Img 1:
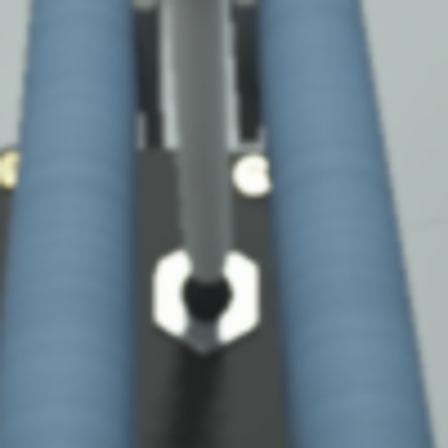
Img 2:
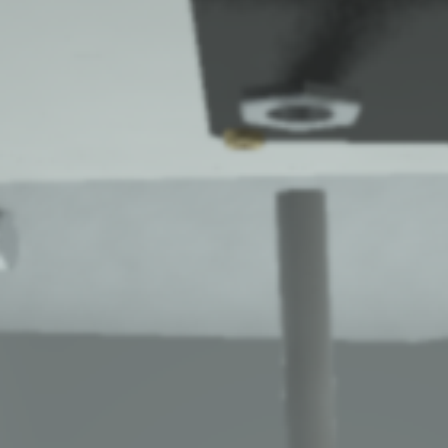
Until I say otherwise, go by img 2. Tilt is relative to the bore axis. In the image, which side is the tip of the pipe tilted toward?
Left

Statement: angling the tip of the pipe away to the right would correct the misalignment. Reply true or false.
true

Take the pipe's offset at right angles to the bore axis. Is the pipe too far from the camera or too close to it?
Too far from the camera, by 1.6 mm.

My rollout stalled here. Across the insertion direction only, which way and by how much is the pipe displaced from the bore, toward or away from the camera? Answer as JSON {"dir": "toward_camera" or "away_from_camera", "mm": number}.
{"dir": "away_from_camera", "mm": 1.6}

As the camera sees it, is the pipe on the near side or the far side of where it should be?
the far side
